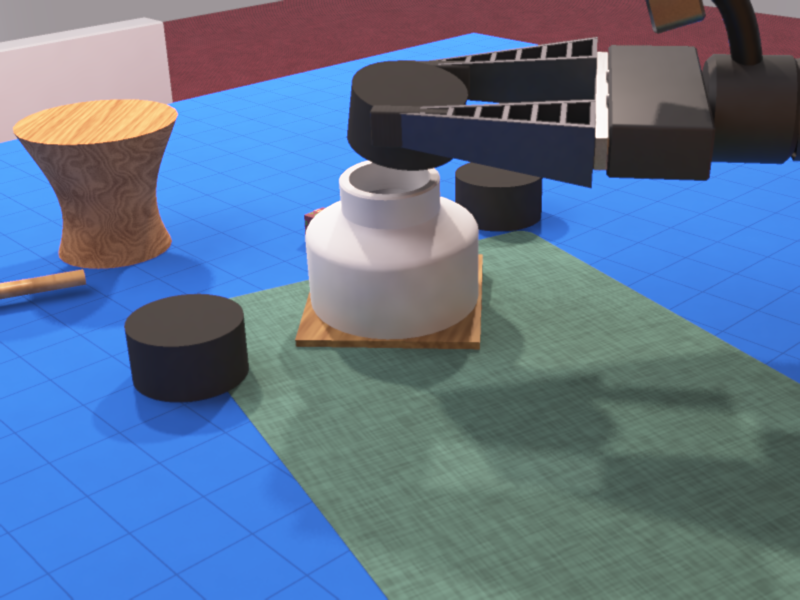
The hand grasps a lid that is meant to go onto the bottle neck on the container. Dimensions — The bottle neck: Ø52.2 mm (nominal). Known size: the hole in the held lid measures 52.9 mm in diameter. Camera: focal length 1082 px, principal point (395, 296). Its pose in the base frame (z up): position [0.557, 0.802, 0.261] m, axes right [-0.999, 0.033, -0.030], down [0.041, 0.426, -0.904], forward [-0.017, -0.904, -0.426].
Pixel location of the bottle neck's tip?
(389, 176)
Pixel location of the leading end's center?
(403, 140)
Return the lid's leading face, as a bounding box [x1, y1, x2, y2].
[346, 112, 458, 170]
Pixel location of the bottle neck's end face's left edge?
(341, 178)
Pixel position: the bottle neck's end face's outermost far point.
(389, 158)
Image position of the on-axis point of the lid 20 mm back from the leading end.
(407, 105)
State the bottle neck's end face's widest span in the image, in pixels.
97
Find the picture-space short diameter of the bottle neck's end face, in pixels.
39
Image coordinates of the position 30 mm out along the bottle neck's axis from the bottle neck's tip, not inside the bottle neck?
(387, 122)
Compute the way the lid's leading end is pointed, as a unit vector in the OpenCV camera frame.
[-0.11, 0.78, 0.62]
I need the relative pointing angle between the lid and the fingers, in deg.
81
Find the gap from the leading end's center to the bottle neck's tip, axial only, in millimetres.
20.1
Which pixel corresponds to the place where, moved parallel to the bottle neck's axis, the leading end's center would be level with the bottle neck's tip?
(404, 177)
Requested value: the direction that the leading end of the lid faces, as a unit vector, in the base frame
[0.13, -0.23, -0.96]
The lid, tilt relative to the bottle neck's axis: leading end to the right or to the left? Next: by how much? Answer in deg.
8 degrees left
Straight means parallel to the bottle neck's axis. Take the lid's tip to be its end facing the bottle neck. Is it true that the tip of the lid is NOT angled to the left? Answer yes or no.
no
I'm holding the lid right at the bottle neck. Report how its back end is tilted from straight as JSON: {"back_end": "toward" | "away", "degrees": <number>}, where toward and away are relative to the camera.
{"back_end": "toward", "degrees": 8}
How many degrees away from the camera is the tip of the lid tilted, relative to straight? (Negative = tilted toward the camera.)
8°
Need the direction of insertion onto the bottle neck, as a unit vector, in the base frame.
[-0.01, -0.09, -1.00]
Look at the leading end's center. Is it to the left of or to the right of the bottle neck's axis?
Right
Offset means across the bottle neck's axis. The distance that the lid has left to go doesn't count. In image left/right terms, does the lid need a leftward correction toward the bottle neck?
Yes
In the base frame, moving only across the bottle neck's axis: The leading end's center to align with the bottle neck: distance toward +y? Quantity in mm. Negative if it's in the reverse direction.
-1.3
